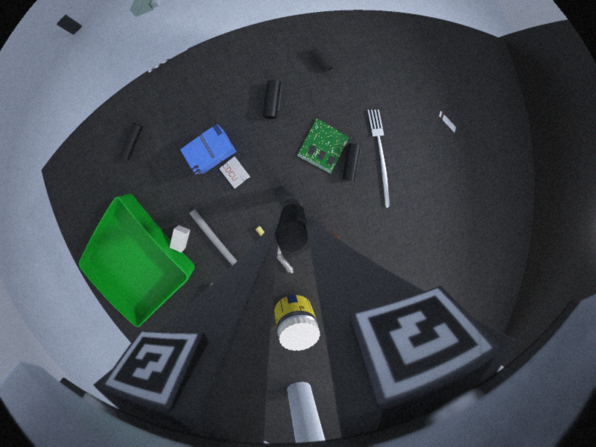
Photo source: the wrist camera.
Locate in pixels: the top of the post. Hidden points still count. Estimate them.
x=296, y=210

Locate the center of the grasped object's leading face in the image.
x=292, y=214

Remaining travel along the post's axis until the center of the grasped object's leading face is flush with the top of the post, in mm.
Hard to tell at this size: about 0 to 10 mm. A closer look would settle it.

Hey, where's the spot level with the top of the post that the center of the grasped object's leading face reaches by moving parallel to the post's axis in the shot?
x=290, y=212

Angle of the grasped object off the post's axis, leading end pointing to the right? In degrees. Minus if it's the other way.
8

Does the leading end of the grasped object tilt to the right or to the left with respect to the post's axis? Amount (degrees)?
8° right

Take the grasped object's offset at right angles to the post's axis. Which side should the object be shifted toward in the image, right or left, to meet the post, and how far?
Right, 4.4 mm

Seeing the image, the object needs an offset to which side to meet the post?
The right

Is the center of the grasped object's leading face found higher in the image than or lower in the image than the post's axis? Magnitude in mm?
1.3 mm lower

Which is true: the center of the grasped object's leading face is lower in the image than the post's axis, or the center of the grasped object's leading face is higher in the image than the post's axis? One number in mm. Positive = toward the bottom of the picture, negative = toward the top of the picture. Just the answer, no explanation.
1.3

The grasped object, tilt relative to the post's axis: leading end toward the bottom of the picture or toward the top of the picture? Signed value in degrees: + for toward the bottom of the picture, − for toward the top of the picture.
-1
